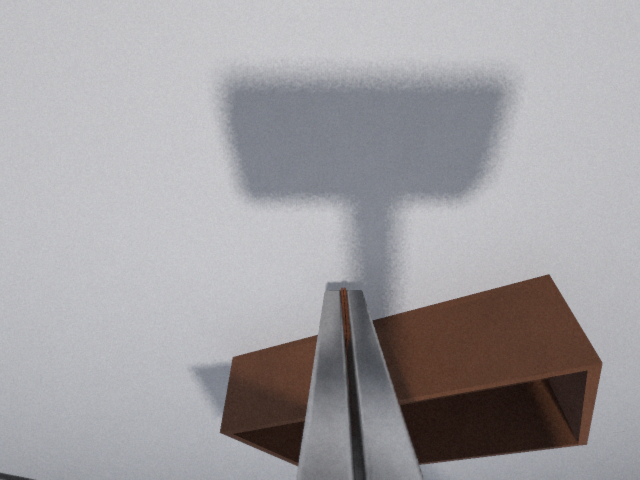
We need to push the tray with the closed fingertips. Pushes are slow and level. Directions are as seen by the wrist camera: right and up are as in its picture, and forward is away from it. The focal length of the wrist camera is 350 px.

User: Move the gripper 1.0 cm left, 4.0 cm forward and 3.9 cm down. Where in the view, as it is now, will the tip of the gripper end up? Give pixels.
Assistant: (316, 365)

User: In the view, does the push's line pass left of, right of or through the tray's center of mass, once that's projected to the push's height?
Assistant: Left of it

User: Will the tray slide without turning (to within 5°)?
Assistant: No

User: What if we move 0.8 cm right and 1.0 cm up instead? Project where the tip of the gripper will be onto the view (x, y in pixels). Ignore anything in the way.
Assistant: (363, 274)

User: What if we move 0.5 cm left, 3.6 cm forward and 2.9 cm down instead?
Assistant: (326, 346)

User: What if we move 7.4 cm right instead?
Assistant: (538, 299)

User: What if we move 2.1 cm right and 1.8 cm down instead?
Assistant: (398, 346)
